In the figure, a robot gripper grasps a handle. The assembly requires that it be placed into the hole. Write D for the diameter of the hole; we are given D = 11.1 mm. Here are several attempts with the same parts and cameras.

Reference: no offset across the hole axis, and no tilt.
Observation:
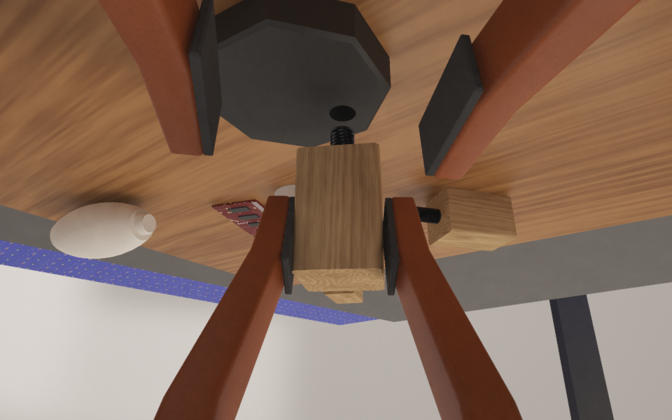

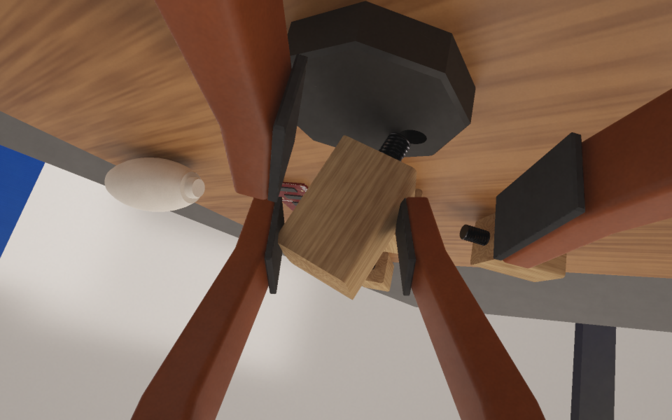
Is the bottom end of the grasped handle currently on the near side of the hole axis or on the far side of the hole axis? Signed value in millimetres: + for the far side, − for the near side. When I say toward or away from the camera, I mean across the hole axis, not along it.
0.9

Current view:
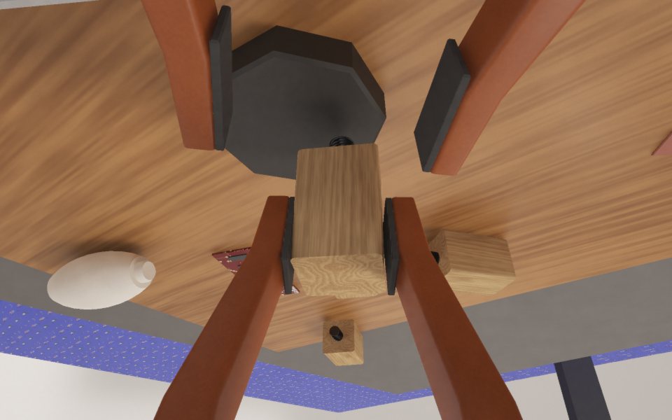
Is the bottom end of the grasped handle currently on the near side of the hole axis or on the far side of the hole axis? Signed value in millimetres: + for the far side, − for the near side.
-7.1
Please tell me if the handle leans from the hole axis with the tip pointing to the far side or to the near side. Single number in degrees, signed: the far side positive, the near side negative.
1

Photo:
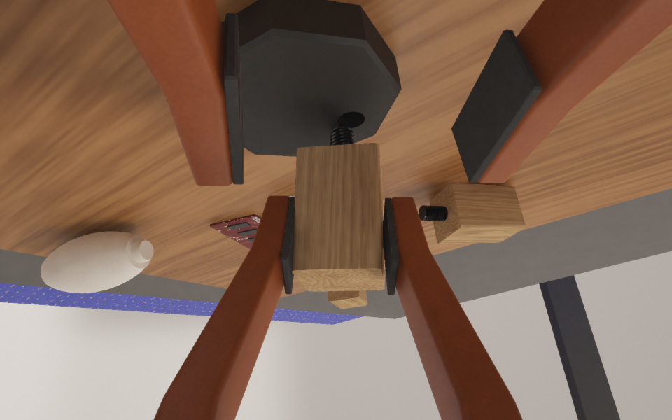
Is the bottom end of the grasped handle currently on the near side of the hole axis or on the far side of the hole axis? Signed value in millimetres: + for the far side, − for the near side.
5.3
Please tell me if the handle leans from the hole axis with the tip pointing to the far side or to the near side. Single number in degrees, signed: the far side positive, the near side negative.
1

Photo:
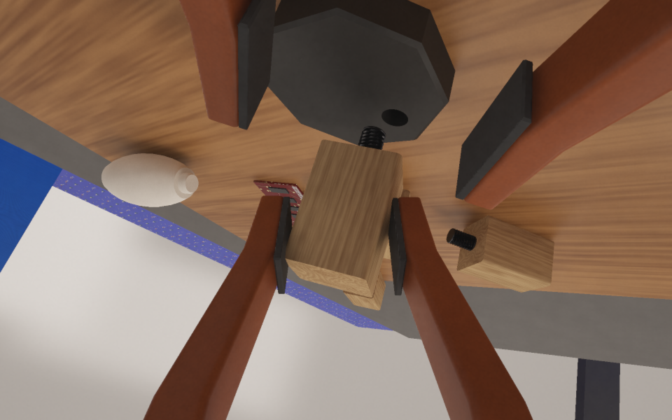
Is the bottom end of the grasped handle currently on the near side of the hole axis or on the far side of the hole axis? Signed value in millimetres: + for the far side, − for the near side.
0.5
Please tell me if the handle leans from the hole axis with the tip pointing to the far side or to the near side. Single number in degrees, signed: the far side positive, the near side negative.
-3

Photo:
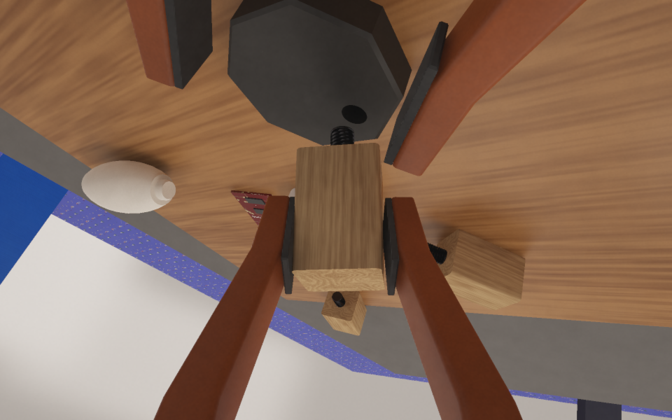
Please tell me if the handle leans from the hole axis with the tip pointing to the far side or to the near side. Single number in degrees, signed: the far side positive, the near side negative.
-2
